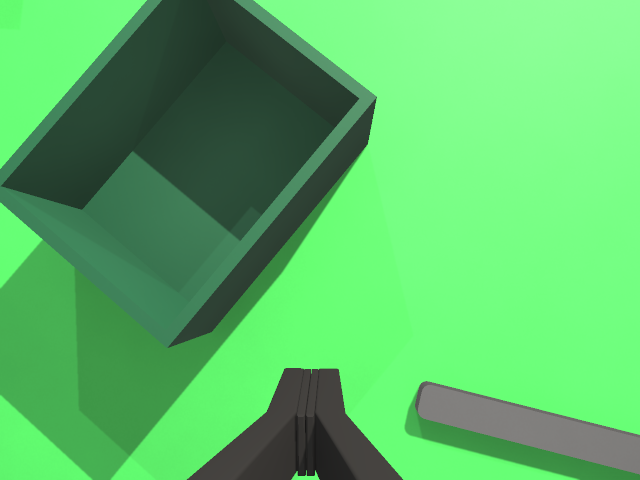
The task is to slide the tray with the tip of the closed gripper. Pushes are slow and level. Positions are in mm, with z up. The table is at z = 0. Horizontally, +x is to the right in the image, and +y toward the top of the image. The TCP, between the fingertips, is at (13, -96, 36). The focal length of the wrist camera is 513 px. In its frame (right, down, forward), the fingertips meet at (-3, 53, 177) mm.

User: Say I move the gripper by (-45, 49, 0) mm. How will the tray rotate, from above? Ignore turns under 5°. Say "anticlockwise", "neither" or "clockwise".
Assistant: clockwise
